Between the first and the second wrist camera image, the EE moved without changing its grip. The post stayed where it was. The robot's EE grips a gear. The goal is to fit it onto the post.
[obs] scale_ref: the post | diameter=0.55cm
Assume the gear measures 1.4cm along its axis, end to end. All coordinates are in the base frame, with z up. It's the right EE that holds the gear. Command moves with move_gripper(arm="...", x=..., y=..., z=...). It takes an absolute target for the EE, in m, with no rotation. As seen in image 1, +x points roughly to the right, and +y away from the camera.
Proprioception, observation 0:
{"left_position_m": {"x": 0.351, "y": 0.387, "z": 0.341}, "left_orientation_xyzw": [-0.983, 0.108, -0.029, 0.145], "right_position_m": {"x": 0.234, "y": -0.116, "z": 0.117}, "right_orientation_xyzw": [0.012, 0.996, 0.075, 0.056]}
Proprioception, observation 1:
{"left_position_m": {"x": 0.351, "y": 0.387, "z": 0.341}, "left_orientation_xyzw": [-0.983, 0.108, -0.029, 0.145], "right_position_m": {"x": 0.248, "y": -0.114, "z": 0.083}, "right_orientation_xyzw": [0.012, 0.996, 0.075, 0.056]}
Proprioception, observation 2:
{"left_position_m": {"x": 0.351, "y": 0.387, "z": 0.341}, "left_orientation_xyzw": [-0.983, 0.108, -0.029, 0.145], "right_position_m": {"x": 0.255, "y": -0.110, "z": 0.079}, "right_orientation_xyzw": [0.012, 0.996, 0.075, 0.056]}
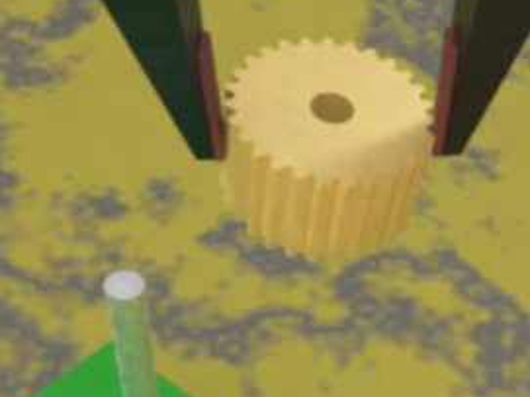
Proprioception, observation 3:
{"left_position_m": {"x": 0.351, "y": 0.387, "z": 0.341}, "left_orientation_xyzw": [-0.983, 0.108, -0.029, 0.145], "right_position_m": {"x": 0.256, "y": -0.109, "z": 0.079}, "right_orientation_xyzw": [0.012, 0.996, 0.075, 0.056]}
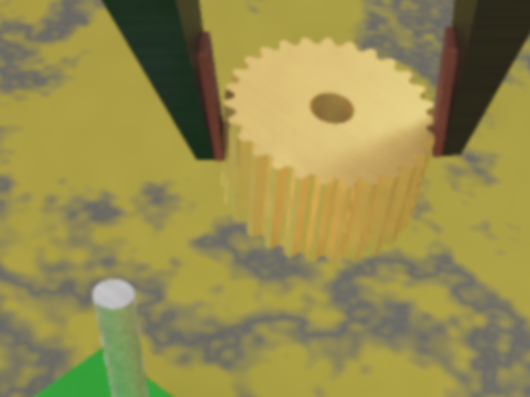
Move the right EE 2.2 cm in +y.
move_gripper(arm="right", x=0.256, y=-0.087, z=0.079)
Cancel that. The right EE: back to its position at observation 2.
move_gripper(arm="right", x=0.255, y=-0.110, z=0.079)
